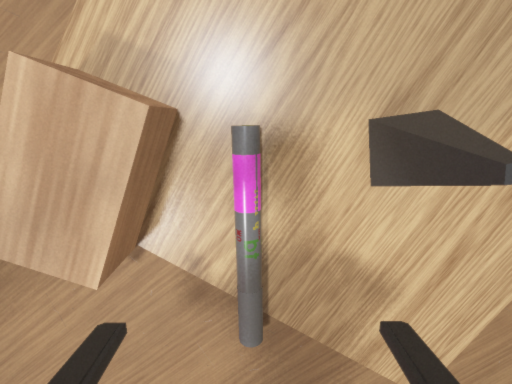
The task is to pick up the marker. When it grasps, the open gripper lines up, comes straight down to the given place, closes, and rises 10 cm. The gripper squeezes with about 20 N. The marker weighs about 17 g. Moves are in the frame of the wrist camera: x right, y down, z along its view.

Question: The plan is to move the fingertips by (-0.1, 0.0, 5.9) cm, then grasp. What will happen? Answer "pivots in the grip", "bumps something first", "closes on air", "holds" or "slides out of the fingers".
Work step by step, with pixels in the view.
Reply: Open fingertips: (174, 274) and (329, 274)
Their height above the table: 3.1 cm
Way in: clear.
Between the pads: nothing. They close 1.5 cm short of it.
Answer: closes on air
